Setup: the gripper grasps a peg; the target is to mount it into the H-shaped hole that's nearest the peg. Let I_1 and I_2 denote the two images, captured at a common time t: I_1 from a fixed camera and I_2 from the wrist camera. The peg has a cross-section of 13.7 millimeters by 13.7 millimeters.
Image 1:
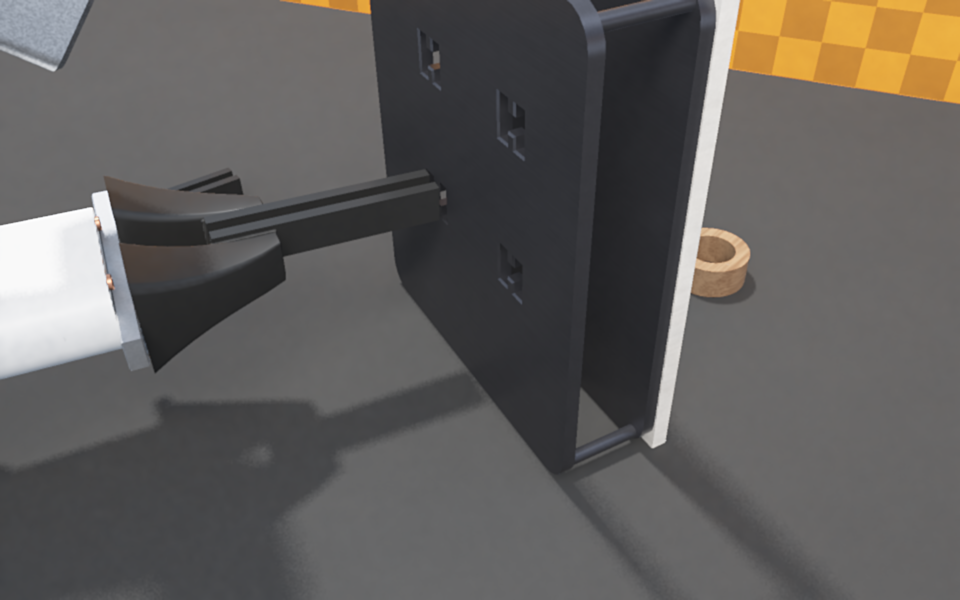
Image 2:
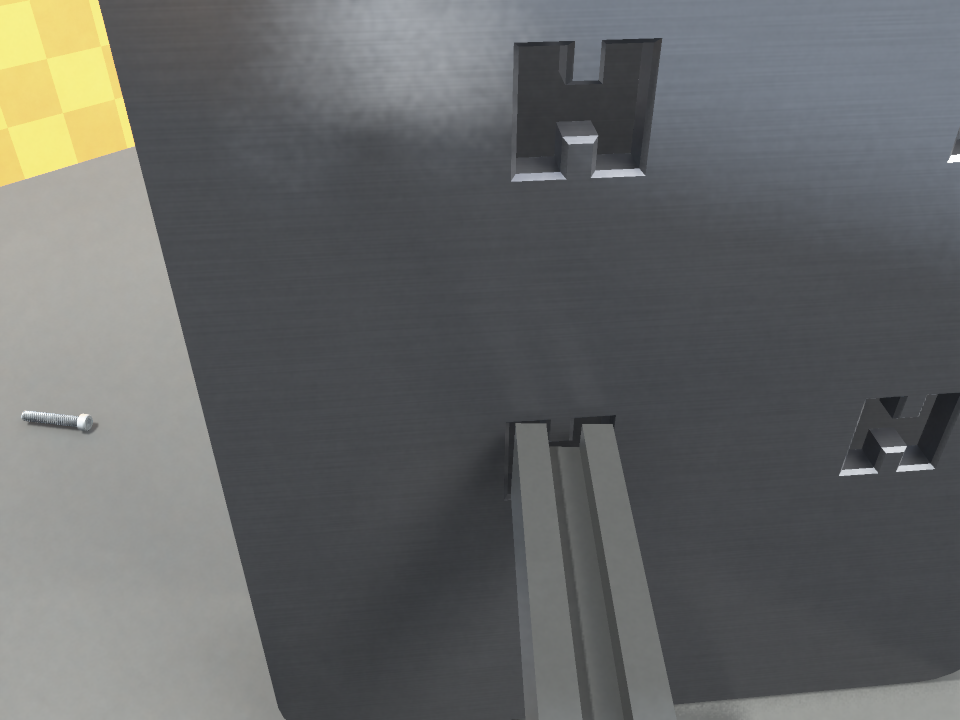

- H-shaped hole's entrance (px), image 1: [436, 196]
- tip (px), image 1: [432, 194]
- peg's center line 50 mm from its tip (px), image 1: [298, 224]
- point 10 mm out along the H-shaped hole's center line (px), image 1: [412, 204]
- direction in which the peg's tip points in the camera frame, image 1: [0.91, -0.25, 0.32]
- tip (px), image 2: [560, 459]
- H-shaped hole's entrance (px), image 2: [558, 459]
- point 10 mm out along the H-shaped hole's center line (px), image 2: [570, 509]
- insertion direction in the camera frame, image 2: [-0.10, -0.60, 0.79]
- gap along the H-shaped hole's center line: 2 mm
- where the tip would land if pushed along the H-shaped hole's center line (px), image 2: [558, 451]
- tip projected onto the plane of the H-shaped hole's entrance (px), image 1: [436, 193]
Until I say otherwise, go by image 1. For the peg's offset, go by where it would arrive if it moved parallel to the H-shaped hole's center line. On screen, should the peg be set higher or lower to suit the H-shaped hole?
lower
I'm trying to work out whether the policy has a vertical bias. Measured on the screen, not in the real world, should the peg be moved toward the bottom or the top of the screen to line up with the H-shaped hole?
Bottom
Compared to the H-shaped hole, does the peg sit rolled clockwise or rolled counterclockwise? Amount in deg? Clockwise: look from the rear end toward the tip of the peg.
clockwise, 2 deg
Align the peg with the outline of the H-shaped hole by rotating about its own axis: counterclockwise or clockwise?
counterclockwise
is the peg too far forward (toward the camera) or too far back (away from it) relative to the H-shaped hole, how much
too far forward, 1 mm
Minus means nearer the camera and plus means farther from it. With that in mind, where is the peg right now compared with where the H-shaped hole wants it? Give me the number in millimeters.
-1 mm
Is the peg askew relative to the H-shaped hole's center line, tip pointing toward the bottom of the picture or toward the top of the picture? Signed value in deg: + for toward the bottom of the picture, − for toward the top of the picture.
4
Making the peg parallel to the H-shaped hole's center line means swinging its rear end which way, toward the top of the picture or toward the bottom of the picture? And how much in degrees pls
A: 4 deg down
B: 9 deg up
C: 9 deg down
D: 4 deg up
A
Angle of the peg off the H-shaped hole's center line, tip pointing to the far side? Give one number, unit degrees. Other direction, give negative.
-3
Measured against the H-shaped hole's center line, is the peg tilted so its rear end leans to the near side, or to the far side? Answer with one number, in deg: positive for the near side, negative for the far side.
-3
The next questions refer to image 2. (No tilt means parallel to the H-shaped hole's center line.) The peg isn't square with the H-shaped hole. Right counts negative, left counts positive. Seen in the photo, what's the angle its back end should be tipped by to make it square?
-4°
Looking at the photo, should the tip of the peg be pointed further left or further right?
It should be pointed further left.
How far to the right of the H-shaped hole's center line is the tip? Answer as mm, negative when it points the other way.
0
